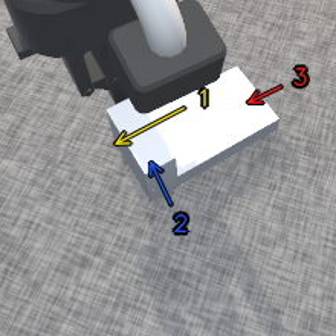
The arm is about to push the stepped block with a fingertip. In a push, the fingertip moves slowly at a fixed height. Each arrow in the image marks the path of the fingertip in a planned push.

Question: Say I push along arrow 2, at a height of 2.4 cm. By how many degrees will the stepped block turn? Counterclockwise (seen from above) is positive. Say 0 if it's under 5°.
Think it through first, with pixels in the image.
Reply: The push goes from [171, 204] to [151, 162].
In the image, it goes mostly up.
The center of mass is at [182, 133]. Projected to the push's height, it's at [181, 122].
The push's line passes left of the center of mass.
Pushing up, left of the center of mass, turns it clockwise.
Answer: -19
